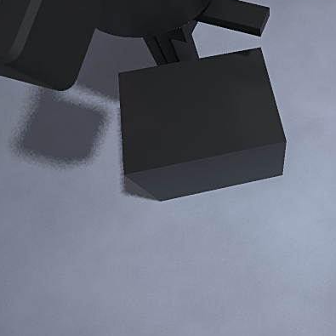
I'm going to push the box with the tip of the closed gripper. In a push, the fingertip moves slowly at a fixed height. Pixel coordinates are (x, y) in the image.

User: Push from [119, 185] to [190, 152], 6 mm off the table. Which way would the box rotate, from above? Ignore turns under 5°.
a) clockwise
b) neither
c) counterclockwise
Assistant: b
